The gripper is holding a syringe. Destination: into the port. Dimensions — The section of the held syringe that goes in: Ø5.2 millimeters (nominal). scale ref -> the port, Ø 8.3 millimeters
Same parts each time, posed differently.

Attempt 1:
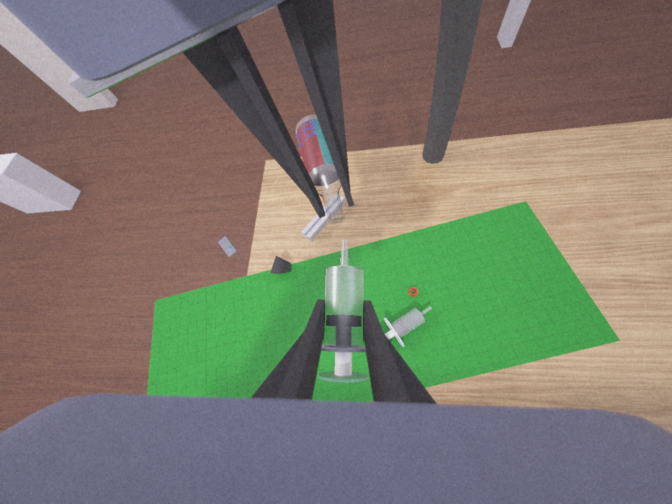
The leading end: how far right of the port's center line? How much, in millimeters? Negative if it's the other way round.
1.2
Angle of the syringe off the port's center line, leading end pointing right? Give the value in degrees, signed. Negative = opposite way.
15
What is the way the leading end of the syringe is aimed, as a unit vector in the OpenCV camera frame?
[0.02, -0.96, 0.29]
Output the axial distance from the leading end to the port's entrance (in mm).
16.0 mm

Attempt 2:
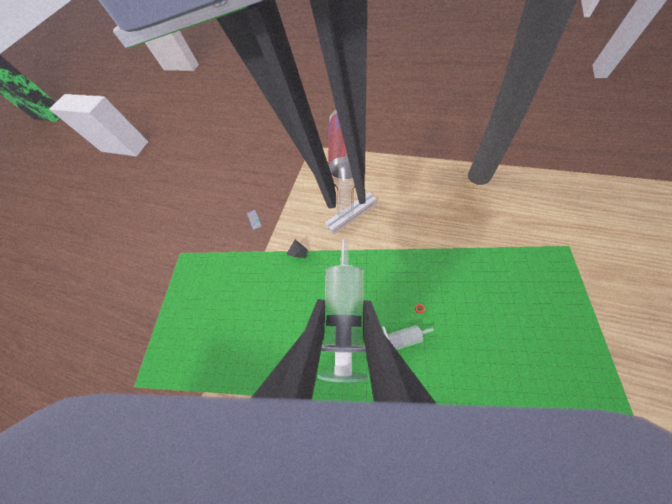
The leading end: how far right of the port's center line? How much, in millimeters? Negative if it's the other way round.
0.0
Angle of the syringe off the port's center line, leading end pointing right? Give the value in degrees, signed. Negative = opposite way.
0
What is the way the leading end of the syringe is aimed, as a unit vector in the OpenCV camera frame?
[0.02, -0.96, 0.29]
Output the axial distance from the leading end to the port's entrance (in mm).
18.6 mm

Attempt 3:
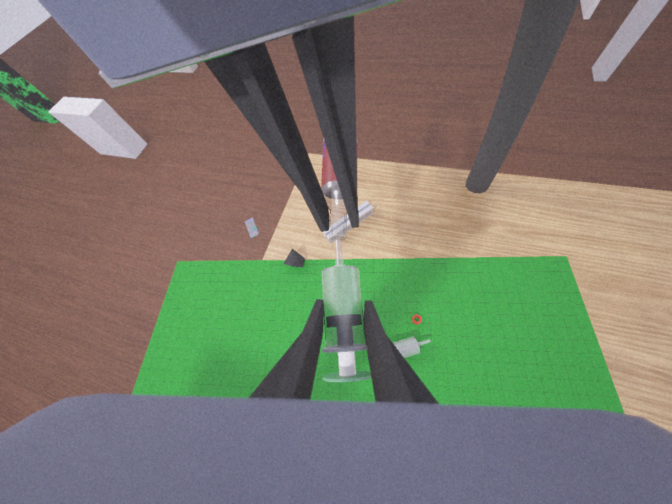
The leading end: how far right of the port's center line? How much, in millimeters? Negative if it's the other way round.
-0.1
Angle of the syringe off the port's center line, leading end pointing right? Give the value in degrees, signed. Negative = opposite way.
-5
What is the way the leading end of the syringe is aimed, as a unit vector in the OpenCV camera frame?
[-0.07, -0.95, 0.30]
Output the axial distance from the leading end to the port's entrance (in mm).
3.2 mm

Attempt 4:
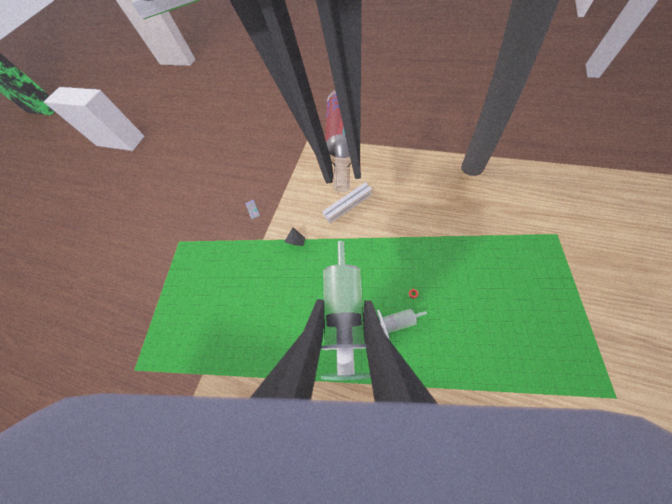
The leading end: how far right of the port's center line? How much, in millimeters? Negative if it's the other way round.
0.0
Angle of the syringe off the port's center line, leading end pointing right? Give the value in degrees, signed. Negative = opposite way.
-3
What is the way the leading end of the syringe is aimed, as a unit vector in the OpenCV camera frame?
[-0.03, -0.93, 0.36]
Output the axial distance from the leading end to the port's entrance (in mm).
41.0 mm

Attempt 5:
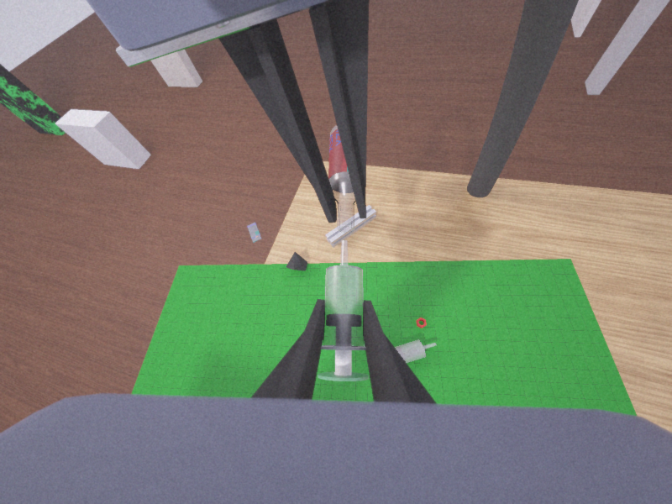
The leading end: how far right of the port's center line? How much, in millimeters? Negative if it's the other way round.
-0.8
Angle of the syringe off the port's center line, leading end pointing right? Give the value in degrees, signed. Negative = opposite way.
0
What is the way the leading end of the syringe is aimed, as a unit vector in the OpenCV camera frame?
[0.02, -0.95, 0.32]
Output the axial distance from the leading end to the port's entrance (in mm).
8.3 mm

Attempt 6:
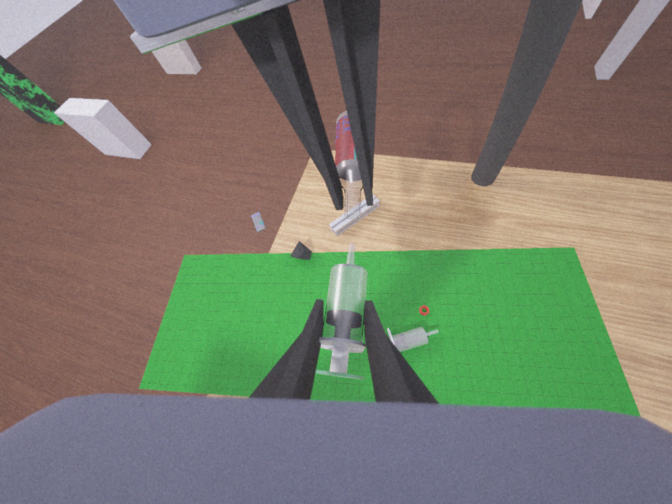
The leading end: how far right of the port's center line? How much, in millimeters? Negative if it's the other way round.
-0.4
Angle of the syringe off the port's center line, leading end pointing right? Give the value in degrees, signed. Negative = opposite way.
5
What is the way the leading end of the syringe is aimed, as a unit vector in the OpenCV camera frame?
[0.12, -0.89, 0.44]
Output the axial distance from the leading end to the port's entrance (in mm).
18.0 mm

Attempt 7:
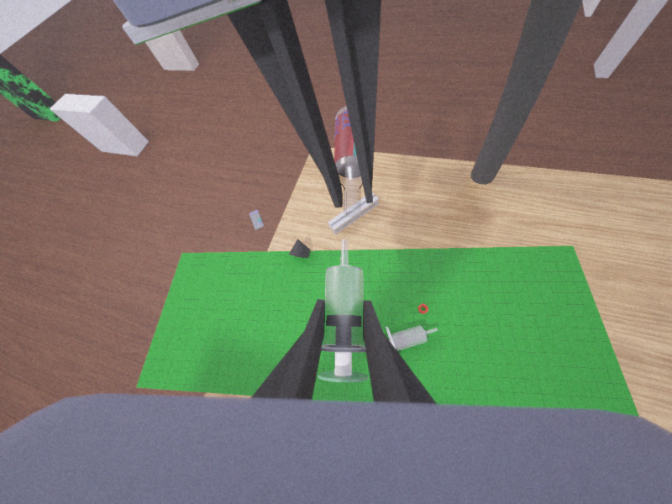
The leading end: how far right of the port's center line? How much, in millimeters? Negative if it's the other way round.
-4.8
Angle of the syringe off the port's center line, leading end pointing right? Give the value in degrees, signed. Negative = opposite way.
0
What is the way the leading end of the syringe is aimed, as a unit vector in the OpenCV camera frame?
[0.02, -0.96, 0.29]
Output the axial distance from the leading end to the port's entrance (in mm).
18.5 mm
